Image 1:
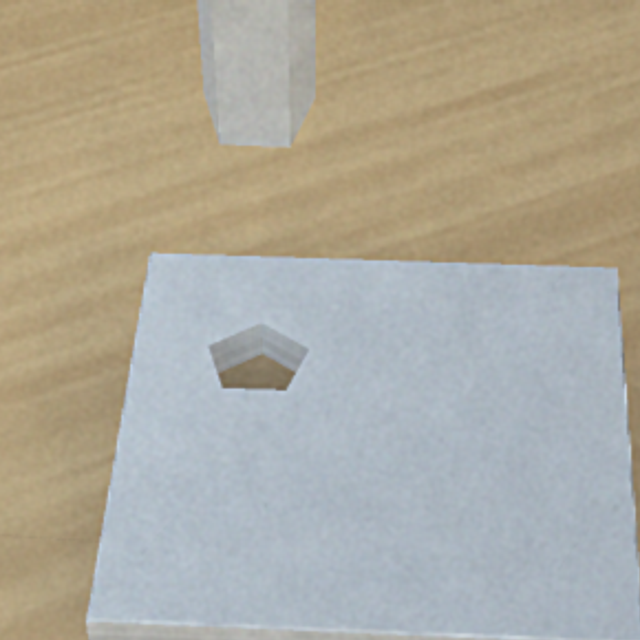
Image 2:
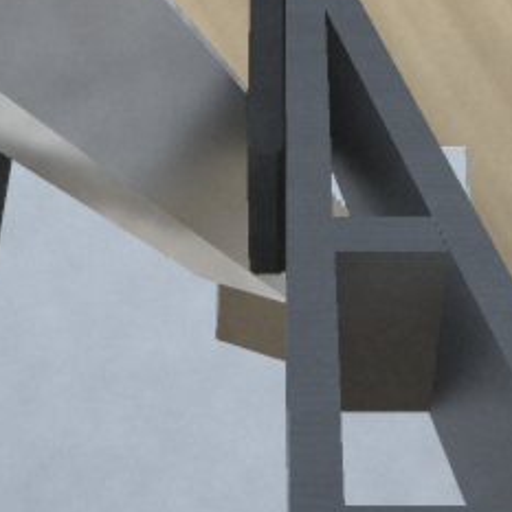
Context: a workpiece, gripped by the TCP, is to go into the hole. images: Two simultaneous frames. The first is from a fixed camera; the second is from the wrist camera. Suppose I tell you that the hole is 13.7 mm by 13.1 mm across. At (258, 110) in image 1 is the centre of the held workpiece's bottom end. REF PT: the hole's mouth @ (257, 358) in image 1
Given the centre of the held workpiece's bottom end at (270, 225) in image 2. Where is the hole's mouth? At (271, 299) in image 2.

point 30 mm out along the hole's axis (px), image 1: (251, 180)
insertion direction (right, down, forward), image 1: [0.01, 0.67, 0.75]
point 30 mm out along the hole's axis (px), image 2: (270, 239)
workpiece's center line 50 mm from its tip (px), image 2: (51, 31)
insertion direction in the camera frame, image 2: [0.00, 0.30, 0.96]
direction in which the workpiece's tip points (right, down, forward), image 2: [0.22, 0.27, 0.94]
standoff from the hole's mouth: 40.3 mm
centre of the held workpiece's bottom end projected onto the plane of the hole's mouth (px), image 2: (271, 309)
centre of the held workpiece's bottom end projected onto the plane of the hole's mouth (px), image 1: (265, 359)
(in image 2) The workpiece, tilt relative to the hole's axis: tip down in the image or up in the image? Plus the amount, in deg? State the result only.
up, 1.0°
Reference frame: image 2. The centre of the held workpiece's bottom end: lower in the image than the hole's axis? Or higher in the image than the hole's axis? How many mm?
lower, 1.1 mm
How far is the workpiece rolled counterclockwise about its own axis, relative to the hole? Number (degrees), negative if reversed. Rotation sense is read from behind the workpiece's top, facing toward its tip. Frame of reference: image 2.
0.0
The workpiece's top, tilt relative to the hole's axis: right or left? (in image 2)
left
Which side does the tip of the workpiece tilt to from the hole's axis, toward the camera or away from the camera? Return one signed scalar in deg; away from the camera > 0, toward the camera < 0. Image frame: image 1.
12.7
